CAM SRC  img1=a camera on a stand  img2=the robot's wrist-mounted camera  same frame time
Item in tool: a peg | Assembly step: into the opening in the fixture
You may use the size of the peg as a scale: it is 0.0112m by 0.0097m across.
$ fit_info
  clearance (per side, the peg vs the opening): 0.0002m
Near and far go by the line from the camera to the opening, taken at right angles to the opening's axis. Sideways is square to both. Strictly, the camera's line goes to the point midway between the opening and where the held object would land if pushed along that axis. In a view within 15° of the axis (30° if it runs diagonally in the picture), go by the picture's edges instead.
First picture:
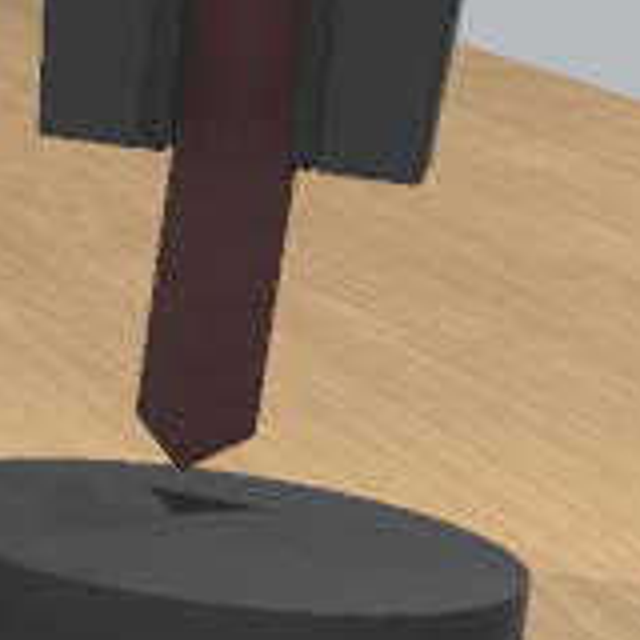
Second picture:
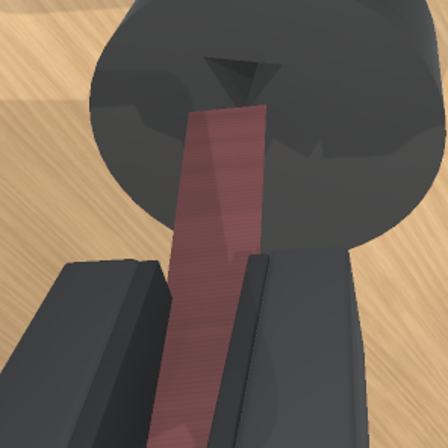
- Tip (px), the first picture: [190, 440]
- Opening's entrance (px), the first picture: [196, 503]
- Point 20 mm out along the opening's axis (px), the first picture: [222, 286]
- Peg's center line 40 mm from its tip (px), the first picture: [249, 33]
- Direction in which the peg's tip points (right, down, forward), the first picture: [-0.11, 0.94, 0.32]
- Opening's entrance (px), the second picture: [242, 79]
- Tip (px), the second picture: [232, 121]
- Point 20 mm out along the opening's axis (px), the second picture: [216, 163]
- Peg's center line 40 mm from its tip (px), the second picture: [210, 405]
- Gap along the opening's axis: 6.2 mm
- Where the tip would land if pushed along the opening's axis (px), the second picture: [240, 98]
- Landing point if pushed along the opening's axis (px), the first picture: [182, 508]

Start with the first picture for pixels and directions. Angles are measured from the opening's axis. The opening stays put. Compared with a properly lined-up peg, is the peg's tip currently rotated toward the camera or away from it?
The tip is rotated 17.5° away from the camera.

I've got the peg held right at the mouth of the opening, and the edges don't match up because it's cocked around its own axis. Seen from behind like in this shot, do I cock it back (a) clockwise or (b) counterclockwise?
a

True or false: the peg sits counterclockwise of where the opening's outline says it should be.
True.

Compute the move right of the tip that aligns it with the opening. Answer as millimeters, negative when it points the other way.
+1.3

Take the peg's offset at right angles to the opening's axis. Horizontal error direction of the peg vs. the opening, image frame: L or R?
L

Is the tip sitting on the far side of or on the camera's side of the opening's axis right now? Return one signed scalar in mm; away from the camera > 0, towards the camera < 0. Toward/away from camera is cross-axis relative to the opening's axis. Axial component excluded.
-3.2

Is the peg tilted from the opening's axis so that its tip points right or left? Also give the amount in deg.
Left, 1.5°
